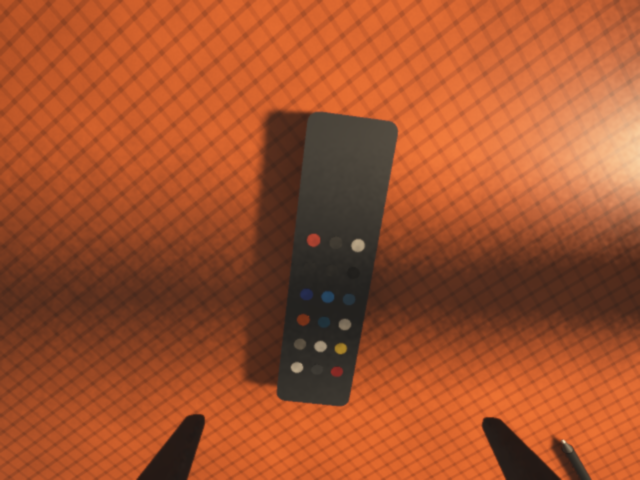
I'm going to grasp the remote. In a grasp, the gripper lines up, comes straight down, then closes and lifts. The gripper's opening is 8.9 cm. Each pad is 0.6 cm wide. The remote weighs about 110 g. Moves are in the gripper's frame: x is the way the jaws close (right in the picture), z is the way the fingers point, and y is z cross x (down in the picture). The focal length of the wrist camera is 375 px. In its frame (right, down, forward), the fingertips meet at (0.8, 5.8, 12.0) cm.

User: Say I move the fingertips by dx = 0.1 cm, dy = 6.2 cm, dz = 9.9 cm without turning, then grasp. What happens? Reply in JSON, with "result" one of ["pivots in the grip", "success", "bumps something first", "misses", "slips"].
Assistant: {"result": "success"}

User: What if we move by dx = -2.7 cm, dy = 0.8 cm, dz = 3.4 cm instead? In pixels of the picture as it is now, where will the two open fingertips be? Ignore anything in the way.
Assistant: (164, 372) and (380, 375)

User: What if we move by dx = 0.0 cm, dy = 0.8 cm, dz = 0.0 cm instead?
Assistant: (206, 439) and (478, 442)

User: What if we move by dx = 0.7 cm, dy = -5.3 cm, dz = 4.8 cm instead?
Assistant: (247, 223) and (469, 226)

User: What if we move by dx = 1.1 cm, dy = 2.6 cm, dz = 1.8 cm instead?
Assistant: (250, 440) and (480, 442)
